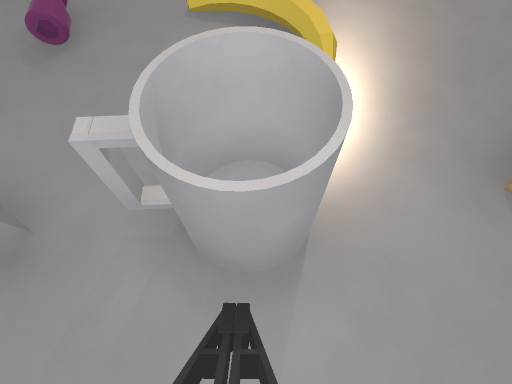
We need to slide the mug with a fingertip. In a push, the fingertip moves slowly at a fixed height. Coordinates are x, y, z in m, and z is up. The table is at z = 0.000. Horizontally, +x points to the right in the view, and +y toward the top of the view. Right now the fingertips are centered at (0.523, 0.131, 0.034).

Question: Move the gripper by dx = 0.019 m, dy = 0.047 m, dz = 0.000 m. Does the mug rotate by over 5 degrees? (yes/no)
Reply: yes
